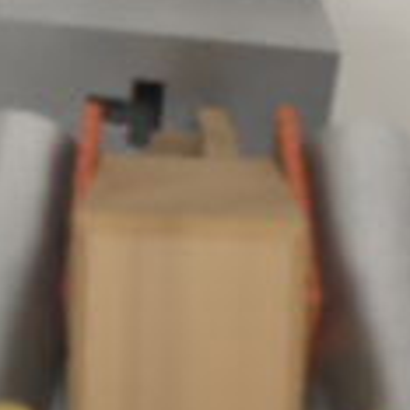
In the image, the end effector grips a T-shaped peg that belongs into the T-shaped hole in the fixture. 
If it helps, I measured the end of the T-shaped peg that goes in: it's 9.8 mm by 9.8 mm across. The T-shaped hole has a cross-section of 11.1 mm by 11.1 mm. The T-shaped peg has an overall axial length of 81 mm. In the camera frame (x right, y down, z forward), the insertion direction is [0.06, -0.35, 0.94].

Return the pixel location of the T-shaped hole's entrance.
(124, 113)
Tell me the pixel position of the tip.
(187, 142)
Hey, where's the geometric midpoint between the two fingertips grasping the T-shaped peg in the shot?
(183, 198)
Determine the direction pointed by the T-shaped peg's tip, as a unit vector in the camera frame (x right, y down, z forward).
[0.06, -0.01, 1.00]
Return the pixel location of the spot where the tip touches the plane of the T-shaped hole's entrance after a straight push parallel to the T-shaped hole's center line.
(187, 122)
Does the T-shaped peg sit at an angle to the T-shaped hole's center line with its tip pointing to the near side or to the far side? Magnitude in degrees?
20° to the far side
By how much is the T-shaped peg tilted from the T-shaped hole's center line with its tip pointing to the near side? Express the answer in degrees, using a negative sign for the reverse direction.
-20
